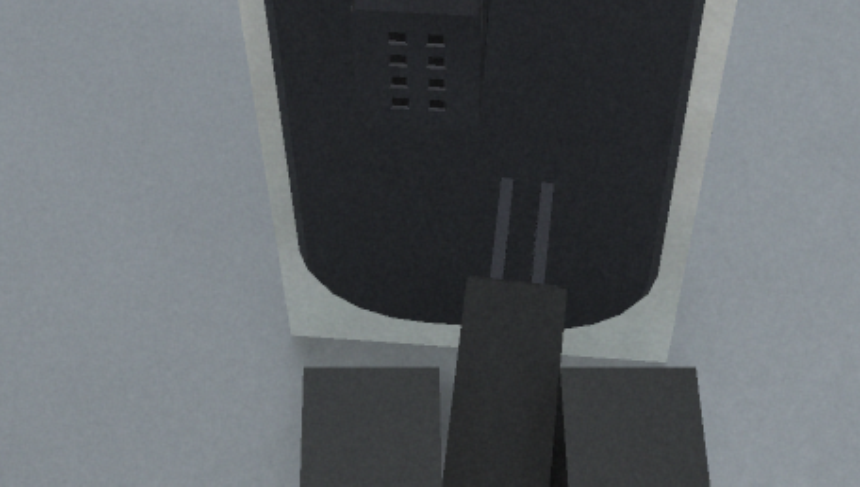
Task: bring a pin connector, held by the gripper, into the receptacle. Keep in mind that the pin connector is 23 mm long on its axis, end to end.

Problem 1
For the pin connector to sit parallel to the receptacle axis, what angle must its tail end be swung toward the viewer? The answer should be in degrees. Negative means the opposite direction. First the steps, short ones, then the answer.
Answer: If it were straight, the pin connector would be seen about 59° from end-on
It's seen about 64° from end-on
Its tail end leans 64 - 59 = 5° away from the viewer, so its tip points toward the viewer
So: +5
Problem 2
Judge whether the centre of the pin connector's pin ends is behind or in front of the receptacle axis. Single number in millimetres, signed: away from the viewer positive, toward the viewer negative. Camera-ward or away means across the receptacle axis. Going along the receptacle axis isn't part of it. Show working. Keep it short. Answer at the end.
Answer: Tip at (524, 209), receptacle at (417, 72)
Gap along the axis ≈ 8.4 mm
Pushed straight in, it lands at (531, 101)
Its miss has a component of 19.1 px away from the viewer
Scale that way ≈ 8.36 px/mm
Offset = 19.1 / 8.36 = 2.3 mm
So: +2.3
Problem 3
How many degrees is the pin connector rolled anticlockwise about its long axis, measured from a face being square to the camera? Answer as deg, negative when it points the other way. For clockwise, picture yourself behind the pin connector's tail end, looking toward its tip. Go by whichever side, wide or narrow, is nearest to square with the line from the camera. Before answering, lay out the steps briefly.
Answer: Across its tip, its midline runs from (499, 206) to (549, 212)
Square to the camera, that would run from (499, 206) to (549, 212)
So it's rolled about 0°
So: 0
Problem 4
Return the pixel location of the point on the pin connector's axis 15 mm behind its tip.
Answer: (500, 431)
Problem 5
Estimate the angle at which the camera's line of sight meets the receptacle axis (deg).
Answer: 56°
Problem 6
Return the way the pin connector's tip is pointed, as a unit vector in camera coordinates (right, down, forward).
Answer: [0.13, -0.85, 0.51]
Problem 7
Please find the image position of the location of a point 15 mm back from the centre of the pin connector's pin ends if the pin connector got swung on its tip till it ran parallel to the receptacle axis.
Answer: (510, 424)
